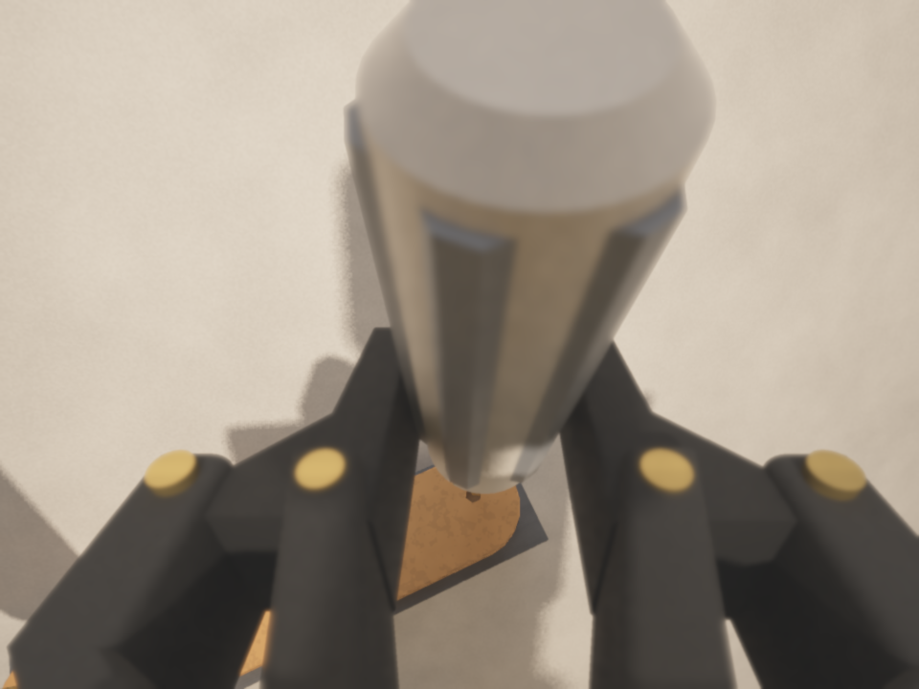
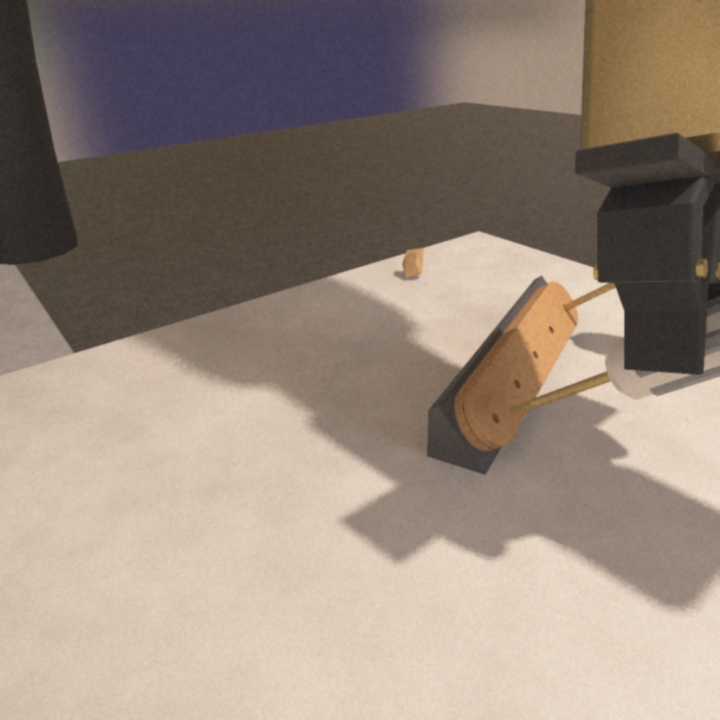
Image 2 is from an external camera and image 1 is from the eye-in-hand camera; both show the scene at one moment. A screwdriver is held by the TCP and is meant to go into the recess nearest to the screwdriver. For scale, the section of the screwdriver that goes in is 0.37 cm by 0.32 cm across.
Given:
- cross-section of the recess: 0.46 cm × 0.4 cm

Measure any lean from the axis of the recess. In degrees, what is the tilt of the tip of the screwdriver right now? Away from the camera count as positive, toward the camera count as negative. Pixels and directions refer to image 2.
+2°
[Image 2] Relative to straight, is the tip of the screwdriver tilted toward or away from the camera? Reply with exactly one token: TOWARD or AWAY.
AWAY
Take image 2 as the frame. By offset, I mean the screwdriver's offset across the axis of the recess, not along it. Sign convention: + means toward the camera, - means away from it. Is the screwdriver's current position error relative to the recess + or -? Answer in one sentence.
The error is +.
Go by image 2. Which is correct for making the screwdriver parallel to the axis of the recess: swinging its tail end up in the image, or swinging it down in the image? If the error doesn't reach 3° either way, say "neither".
neither
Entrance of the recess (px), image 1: [473, 494]
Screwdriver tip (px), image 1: [476, 489]
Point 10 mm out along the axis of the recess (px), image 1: [472, 487]
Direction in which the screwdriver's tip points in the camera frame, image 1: [0.00, 0.47, 0.88]
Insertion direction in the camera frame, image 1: [0.04, 0.45, 0.89]
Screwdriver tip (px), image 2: [511, 411]
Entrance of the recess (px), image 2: [495, 418]
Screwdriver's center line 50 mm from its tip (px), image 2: [637, 365]
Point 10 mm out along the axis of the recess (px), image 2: [516, 409]
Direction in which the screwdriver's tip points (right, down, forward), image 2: [-0.63, 0.35, 0.69]
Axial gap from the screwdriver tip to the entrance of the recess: 8.3 mm
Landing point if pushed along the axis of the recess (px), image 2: [494, 418]
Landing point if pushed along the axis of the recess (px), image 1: [476, 494]
